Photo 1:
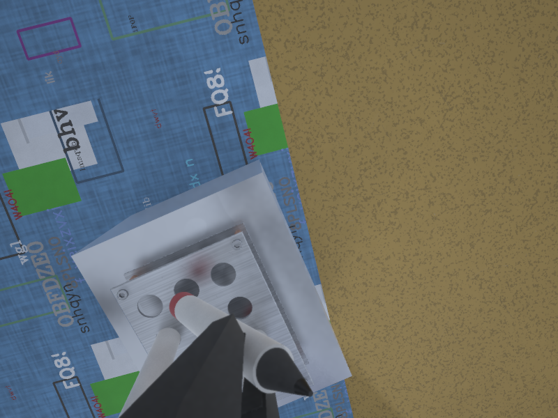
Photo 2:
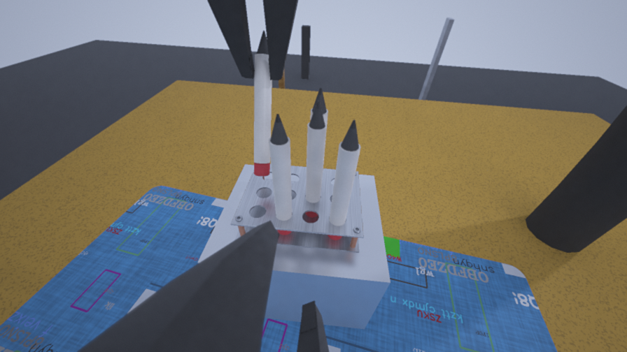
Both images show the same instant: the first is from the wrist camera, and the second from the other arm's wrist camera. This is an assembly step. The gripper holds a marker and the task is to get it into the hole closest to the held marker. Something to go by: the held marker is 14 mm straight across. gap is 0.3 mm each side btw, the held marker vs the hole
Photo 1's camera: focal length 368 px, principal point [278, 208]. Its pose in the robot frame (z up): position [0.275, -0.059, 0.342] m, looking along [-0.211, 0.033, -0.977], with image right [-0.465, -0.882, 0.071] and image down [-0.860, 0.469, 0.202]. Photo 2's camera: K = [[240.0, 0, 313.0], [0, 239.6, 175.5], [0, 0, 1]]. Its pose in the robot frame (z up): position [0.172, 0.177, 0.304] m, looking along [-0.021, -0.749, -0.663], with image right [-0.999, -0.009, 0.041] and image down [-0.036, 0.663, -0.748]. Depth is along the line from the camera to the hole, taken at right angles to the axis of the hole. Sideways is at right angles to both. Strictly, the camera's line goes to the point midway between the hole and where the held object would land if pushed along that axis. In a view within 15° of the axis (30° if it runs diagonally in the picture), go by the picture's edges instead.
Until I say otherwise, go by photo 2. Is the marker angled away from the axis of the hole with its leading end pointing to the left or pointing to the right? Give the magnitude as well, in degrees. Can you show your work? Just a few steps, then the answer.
Leading end at [261, 174]
50 mm back along its center line: [262, 117]
If it were straight, that would be at [255, 125]
The difference has a component of 9.0 px to the right
At about 1.27 px/mm, that's 9.0 / 1.27 = 7.1 mm
Its back end leans asin(7.1 / 50) = 8° that way, so its leading end points to the left
Final answer: left, 8°
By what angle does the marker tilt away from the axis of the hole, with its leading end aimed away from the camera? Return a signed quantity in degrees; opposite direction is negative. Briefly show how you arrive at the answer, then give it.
If it were straight, the marker would be seen about 49° from end-on
It's seen about 78° from end-on
Its back end leans 78 - 49 = 29° further from the camera, so its leading end points nearer to the camera
Final answer: -29
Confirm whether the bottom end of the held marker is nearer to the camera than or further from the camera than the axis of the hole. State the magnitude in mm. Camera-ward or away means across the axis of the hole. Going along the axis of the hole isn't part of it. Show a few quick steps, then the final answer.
Photo 2: leading end at [261, 174], hole at [264, 192]
Photo 1: leading end at [182, 304], hole at [186, 290]
Let g be the gap along the axis, d the offset away from photo 2's camera, and s the offset to the right in photo 2
s ≈ 0.1 mm
In photo 2 it looks 15.9 mm out along the axis: 0.71 g + 0.71 d = 15.9
In photo 1 it looks 7.7 mm out along the axis: 0.43 g - 0.82 d + 0.36 s = 7.7
Solving: g = 20.8 mm, d = 1.6 mm
Final answer: further, 1.6 mm
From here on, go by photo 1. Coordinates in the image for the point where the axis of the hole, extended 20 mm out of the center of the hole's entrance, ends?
[180, 306]
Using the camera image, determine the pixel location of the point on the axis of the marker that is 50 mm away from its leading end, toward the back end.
[215, 328]
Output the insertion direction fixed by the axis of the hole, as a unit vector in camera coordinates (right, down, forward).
[-0.07, -0.20, 0.98]
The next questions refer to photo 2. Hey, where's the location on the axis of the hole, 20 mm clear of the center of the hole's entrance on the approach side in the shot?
[261, 176]
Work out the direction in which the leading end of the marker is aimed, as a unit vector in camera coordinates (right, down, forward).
[-0.06, 0.98, 0.21]
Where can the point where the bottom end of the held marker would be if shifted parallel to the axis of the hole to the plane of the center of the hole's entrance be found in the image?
[264, 191]
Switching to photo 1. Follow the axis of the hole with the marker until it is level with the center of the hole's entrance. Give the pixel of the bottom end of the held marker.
[188, 288]
